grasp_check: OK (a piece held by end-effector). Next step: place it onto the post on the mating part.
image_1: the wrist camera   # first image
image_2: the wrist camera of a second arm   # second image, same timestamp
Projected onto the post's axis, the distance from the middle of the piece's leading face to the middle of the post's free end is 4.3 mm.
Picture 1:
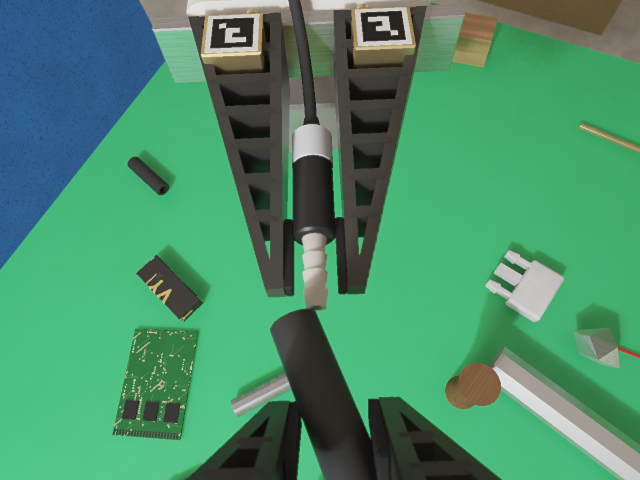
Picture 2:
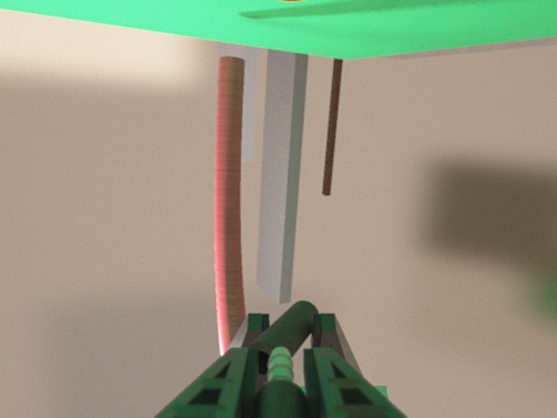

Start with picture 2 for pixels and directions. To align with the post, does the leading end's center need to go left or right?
Right
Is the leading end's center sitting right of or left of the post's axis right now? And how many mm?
Left, 4.9 mm
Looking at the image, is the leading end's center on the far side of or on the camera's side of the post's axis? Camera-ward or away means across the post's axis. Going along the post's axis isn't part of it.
Far side
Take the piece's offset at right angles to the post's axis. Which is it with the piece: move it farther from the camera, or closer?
Move it closer to the camera, 4.7 mm.
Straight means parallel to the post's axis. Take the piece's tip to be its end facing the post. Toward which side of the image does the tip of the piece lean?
Left
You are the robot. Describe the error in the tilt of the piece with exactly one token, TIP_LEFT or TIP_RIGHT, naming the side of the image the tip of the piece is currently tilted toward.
TIP_LEFT
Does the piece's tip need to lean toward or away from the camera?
It needs to lean away from the camera.
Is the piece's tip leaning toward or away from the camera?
It's leaning toward the camera.
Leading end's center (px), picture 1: (293, 321)
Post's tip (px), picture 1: (316, 308)
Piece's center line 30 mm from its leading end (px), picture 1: (346, 455)
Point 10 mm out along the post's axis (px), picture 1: (317, 350)
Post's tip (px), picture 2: (280, 355)
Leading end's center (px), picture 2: (261, 362)
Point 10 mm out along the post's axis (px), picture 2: (280, 337)
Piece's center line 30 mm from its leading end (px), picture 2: (296, 324)
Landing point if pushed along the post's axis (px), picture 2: (260, 371)
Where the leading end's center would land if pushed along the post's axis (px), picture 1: (292, 302)
